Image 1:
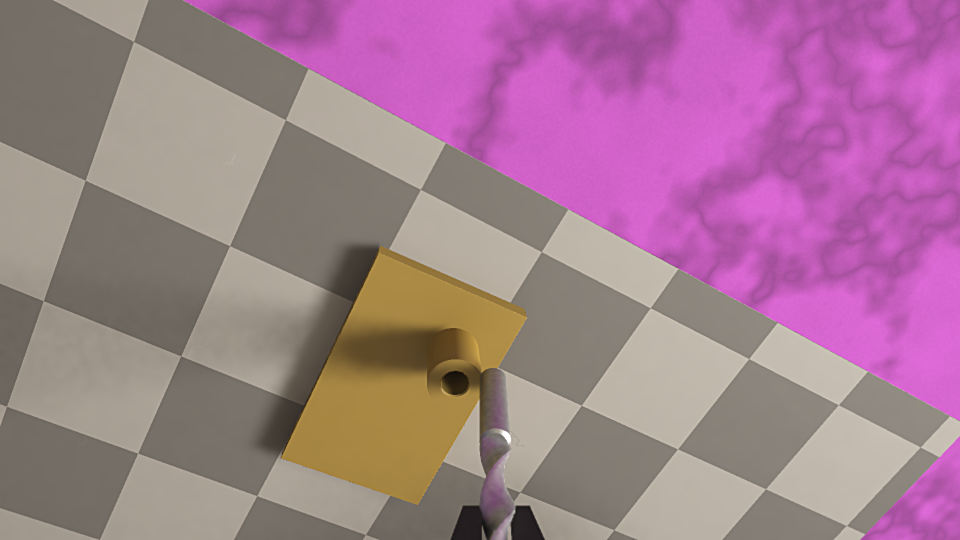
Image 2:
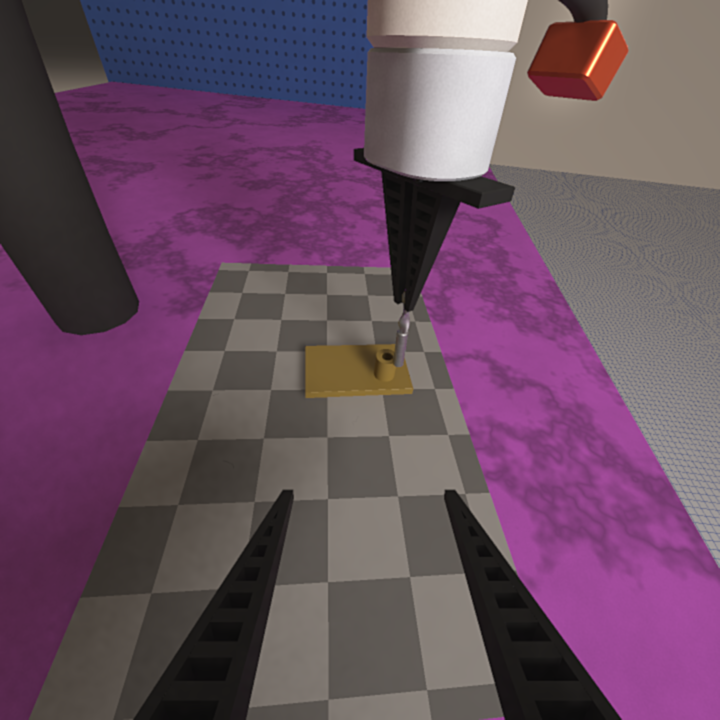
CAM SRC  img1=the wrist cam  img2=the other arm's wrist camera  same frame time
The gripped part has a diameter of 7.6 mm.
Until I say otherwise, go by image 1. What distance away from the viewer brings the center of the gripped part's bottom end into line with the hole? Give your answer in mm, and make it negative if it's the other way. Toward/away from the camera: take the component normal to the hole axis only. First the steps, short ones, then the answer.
Image 1: leading end at (492, 378), hole at (455, 383)
Image 2: leading end at (397, 364), hole at (387, 356)
Let g be the gap along the axis, d the offset away from image 1's camera, and s the offset to the right in image 1
s ≈ 10.9 mm
In image 1 it looks -0.9 mm out along the axis: 0.54 g + 0.84 d - 0.05 s = -0.9
In image 2 it looks -4.3 mm out along the axis: 0.73 g - 0.52 d - 0.45 s = -4.3
Solving: g = 0.4 mm, d = -0.7 mm
Final answer: +0.7
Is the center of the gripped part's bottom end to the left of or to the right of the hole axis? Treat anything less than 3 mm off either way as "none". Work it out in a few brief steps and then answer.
Leading end at (492, 378), hole at (455, 383)
Gap along the axis ≈ 0.4 mm
Pushed straight in, it lands at (492, 377)
Its miss has a component of 38.3 px to the right
Scale that way ≈ 3.52 px/mm
Offset = 38.3 / 3.52 = 10.9 mm
Final answer: Right
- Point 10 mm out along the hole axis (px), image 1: (456, 404)
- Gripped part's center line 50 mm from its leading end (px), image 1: (497, 505)
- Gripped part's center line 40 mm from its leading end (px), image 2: (404, 318)
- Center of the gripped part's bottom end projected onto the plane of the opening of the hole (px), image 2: (397, 364)
